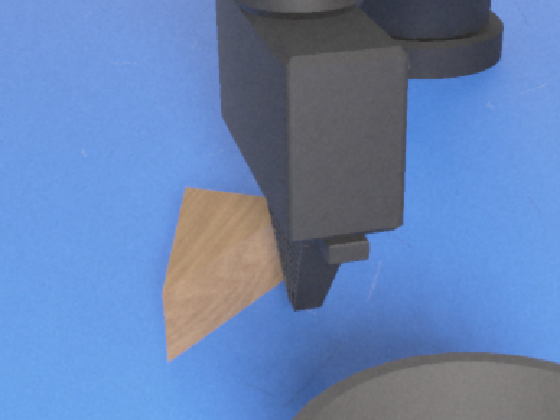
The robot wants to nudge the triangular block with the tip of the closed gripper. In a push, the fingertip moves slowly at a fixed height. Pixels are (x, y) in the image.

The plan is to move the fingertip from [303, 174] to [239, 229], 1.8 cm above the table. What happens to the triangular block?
It slides along with almost no turn.
